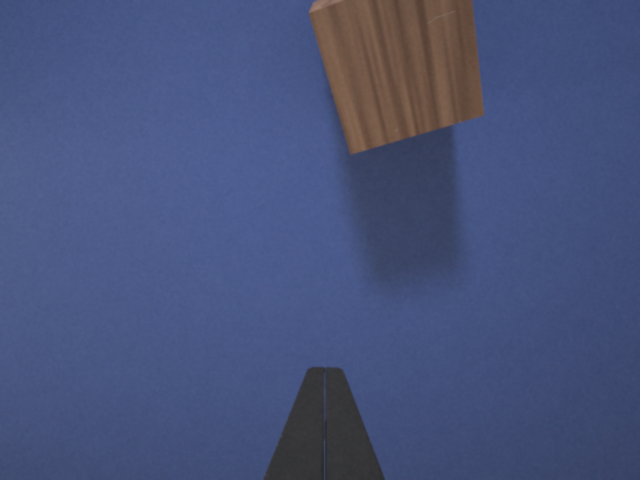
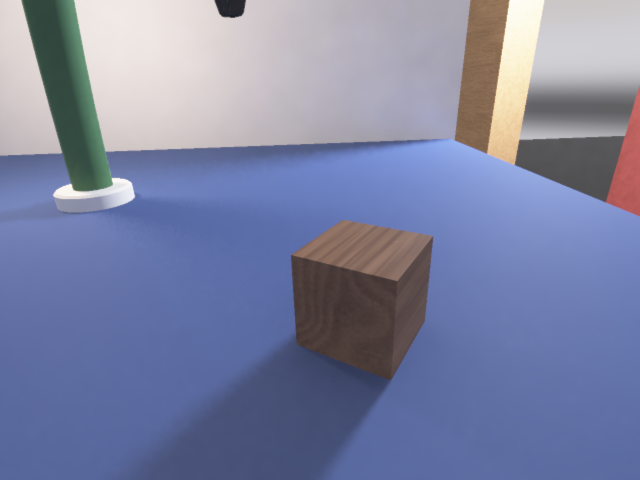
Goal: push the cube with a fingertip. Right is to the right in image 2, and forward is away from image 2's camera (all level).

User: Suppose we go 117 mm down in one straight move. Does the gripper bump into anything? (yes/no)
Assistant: no
